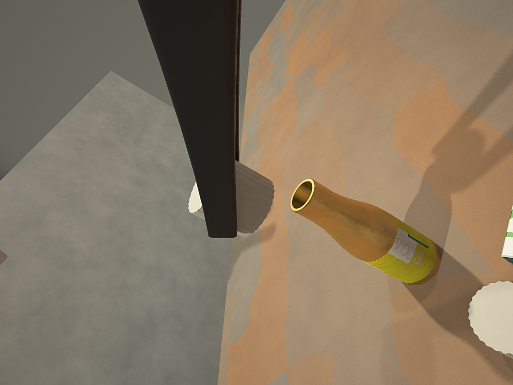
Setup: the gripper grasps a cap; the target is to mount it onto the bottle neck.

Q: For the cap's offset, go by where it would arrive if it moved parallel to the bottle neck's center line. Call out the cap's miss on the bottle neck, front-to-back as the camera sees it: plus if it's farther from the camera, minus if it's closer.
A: -13 mm
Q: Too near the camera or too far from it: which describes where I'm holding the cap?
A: Too near the camera.
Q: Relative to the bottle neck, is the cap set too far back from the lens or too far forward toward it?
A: Too far forward toward the lens, 13 mm.
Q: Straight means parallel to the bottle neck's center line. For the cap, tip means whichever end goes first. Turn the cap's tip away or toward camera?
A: toward
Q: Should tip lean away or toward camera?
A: toward
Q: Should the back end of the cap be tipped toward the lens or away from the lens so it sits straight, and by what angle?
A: Away from the lens, 4°
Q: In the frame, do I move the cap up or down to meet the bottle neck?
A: up
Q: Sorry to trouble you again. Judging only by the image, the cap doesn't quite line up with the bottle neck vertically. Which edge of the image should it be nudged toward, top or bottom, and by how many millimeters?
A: Top, 14 mm
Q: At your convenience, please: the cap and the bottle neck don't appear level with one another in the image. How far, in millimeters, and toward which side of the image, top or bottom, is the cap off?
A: Toward the bottom, 14 mm
